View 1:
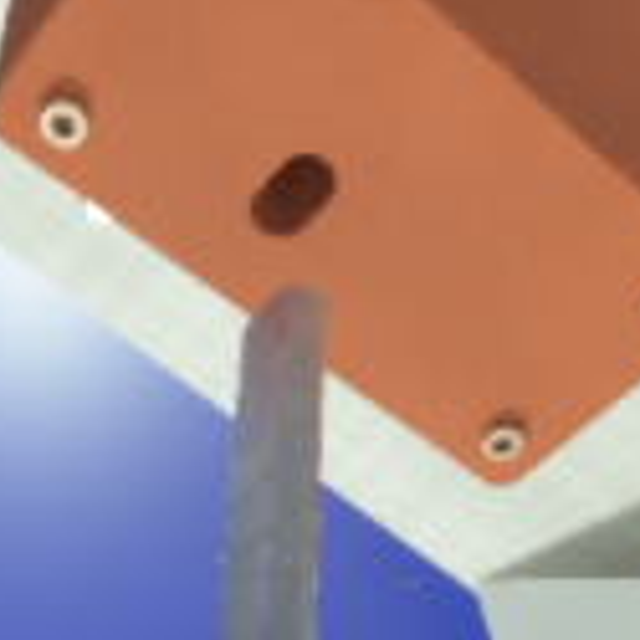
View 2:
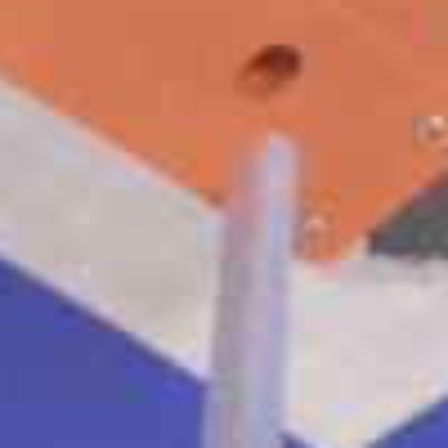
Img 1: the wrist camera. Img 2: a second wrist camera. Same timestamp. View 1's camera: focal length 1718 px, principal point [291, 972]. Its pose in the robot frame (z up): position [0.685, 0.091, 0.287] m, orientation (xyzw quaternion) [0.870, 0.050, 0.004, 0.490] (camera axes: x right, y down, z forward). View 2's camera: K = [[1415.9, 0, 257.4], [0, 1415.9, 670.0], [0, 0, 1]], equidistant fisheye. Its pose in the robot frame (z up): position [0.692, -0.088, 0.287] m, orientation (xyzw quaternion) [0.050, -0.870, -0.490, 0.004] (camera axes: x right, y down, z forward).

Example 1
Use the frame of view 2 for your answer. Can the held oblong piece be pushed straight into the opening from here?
Yes. It's lined up and straight, so guide it straight in.
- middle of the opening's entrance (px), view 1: [293, 196]
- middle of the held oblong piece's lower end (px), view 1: [284, 323]
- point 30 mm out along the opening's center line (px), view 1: [276, 444]
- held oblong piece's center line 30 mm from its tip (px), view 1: [267, 606]
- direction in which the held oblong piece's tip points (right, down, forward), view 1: [0.04, -0.86, 0.52]
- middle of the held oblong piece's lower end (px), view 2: [262, 162]
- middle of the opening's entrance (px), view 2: [268, 73]
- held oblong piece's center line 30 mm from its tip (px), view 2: [246, 375]
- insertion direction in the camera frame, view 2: [0.04, -0.85, 0.52]
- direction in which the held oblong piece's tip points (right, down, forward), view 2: [0.05, -0.85, 0.52]
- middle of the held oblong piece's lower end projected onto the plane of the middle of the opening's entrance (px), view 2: [268, 73]
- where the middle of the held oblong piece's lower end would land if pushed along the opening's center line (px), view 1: [292, 197]

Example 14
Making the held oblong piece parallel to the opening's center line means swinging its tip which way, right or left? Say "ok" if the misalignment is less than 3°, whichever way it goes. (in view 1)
ok

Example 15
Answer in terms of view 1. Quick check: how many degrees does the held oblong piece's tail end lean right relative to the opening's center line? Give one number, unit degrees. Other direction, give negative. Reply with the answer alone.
0
